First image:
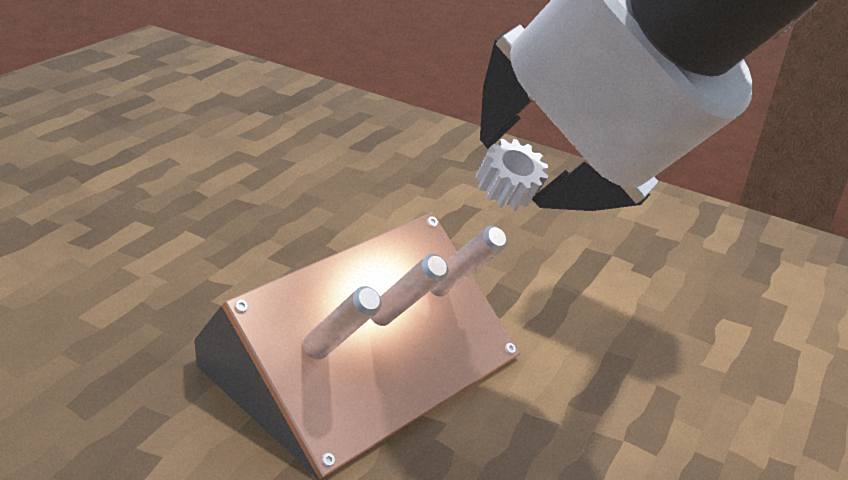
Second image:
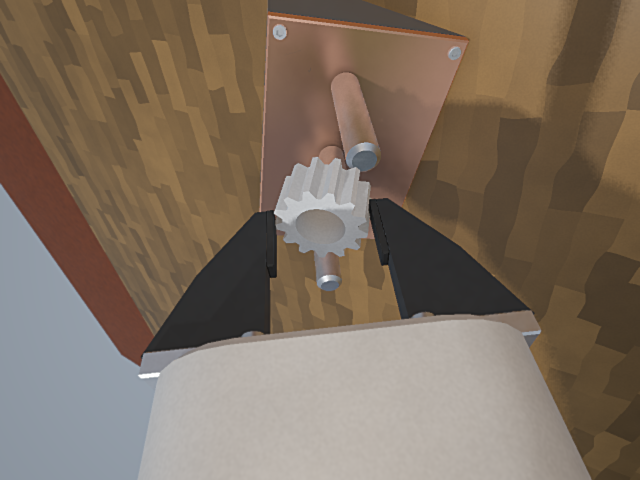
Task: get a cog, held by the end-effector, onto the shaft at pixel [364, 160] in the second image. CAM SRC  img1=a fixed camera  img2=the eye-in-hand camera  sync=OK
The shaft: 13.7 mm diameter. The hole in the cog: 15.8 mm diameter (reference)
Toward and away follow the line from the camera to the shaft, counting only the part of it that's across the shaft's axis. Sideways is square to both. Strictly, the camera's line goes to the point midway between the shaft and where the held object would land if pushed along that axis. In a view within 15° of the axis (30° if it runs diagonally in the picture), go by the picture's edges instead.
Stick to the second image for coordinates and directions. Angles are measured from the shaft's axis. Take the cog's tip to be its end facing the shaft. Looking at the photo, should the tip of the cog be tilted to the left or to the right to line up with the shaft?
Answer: To the left.
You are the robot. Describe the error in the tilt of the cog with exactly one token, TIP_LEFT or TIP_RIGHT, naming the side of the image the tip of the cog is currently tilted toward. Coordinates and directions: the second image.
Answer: TIP_RIGHT
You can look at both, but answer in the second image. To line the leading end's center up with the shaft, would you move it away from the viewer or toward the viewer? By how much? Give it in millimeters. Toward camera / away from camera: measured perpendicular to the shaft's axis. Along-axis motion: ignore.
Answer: 7.2 mm away
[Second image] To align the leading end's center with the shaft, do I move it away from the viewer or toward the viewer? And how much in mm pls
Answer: 7.2 mm away
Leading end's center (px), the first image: (505, 185)
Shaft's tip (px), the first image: (497, 236)
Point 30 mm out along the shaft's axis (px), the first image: (532, 208)
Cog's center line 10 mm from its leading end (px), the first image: (513, 171)
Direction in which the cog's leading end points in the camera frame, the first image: [-0.30, 0.60, 0.74]
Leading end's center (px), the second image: (327, 192)
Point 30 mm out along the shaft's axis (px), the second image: (378, 215)
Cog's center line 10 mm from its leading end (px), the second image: (323, 213)
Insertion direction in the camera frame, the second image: [-0.08, -0.74, 0.67]
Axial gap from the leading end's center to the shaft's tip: 21.6 mm
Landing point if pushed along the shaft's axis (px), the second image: (322, 154)
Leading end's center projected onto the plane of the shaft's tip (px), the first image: (481, 206)
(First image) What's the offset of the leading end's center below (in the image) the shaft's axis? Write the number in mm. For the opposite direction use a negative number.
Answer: -16.1
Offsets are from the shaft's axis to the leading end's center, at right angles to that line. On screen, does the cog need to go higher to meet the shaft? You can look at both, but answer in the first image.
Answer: No
